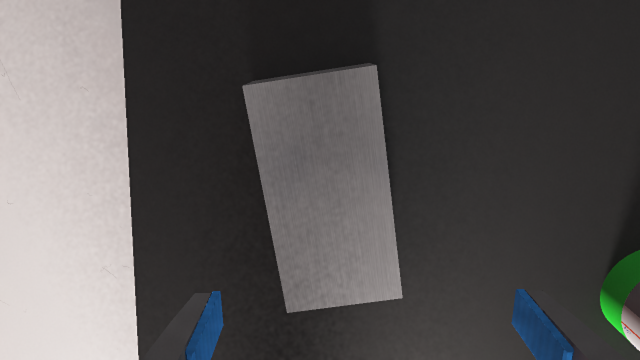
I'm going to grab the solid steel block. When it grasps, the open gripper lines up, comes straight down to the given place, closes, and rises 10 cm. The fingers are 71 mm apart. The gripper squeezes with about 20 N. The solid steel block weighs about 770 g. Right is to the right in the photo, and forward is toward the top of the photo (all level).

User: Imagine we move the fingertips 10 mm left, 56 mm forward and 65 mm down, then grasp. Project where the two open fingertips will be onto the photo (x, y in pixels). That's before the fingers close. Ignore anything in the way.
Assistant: (225, 63) and (428, 60)

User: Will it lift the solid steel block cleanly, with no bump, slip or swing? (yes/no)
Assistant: no

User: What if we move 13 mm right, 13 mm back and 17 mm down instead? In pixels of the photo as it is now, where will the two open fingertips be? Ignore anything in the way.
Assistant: (281, 315) and (528, 313)

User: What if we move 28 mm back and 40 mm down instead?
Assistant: (252, 311) and (455, 310)
